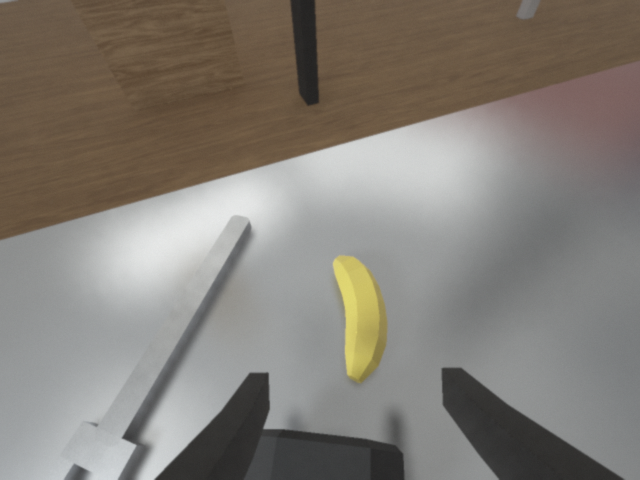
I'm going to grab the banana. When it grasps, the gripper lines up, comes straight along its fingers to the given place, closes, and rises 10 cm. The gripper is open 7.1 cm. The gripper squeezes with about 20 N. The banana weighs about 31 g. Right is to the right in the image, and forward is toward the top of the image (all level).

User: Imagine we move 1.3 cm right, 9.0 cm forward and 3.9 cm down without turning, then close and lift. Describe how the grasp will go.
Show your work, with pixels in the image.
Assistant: Open fingertips: (310, 256) and (413, 253)
Their height above the table: 2.8 cm
Way in: clear.
Between the pads: nothing. They close 0.2 cm to the side of it.
Answer: The fingers miss it, and close on air.

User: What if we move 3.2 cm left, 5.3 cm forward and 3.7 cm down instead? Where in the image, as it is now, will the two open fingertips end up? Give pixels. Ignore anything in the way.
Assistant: (237, 307) and (351, 304)

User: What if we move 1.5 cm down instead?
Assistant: (275, 396) and (432, 393)

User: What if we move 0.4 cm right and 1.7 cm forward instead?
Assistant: (282, 349) and (442, 345)

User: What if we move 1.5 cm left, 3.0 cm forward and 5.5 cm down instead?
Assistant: (266, 352) and (380, 349)

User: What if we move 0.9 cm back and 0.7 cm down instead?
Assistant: (270, 416) and (442, 412)

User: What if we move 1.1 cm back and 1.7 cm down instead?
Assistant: (273, 425) and (436, 422)

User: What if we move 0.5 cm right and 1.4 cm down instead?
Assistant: (285, 396) and (443, 392)

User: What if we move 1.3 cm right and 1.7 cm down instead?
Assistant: (304, 397) and (460, 393)
